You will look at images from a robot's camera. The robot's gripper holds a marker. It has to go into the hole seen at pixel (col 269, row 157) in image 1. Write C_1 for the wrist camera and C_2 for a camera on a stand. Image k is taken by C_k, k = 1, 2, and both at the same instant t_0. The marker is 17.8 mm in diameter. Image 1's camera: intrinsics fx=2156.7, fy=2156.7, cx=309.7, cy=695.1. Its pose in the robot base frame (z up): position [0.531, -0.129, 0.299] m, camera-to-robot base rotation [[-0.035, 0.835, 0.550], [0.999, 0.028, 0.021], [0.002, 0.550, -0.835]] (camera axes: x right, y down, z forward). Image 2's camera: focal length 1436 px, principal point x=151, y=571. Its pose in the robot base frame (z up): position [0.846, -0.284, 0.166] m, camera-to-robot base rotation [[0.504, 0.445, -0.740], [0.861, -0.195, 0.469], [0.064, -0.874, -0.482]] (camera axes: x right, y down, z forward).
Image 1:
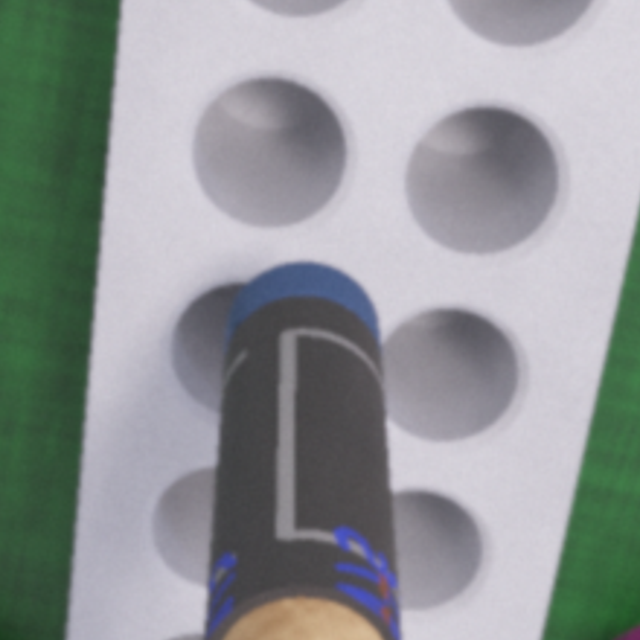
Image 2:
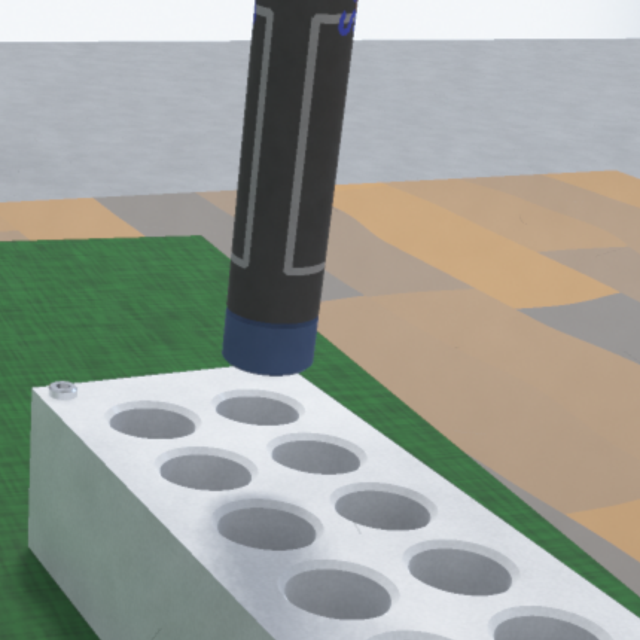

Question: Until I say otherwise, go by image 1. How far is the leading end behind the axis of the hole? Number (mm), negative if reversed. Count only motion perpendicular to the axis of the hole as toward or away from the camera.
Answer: 11

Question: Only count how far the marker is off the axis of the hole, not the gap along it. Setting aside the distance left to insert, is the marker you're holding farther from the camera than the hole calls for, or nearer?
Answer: Farther
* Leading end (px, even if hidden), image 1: x=303, y=329
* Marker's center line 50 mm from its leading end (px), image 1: x=303, y=542
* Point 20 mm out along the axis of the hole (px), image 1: x=266, y=217
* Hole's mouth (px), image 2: x=206, y=467
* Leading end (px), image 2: x=267, y=361
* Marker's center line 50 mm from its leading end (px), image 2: x=295, y=96
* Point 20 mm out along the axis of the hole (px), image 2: x=214, y=377
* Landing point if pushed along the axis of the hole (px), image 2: x=253, y=485
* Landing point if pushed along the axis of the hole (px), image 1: x=303, y=243

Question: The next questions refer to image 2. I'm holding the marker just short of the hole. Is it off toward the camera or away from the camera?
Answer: It's off toward the camera.
